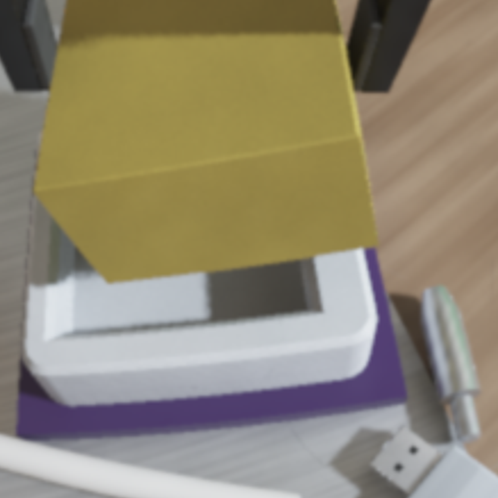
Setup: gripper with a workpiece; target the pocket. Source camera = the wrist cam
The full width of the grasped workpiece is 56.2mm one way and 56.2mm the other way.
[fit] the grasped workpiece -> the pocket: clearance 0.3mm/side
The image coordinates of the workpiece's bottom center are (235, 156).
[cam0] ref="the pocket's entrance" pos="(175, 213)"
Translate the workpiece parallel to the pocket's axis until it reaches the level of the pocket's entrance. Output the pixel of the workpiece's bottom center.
(240, 196)

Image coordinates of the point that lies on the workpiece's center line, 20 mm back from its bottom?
(212, 99)

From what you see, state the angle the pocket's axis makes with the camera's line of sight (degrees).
34

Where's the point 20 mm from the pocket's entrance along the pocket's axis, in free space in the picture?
(163, 162)

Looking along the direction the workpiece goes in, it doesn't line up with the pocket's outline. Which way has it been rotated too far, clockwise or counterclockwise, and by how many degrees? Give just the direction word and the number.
clockwise 4

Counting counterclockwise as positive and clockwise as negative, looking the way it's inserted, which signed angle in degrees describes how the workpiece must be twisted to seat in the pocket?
4°

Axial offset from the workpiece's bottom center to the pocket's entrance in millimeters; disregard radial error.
15 mm

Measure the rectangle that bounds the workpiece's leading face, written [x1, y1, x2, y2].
[108, 43, 379, 285]

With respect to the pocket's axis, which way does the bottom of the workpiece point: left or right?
Right

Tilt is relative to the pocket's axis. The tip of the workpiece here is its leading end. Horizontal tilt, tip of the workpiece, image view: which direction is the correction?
Left

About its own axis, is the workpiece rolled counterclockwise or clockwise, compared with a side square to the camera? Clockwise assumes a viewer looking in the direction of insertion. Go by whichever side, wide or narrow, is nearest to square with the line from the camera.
Clockwise

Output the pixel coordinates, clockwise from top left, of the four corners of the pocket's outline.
(63, 135), (279, 109), (313, 306), (53, 332)

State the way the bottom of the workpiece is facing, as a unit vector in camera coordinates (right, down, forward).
[0.28, 0.65, 0.71]

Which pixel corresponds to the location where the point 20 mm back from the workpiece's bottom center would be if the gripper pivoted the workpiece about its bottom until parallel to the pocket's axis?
(228, 96)

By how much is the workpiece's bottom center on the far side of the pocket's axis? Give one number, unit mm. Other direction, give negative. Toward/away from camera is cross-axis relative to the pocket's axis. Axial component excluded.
2

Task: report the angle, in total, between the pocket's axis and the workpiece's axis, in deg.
10
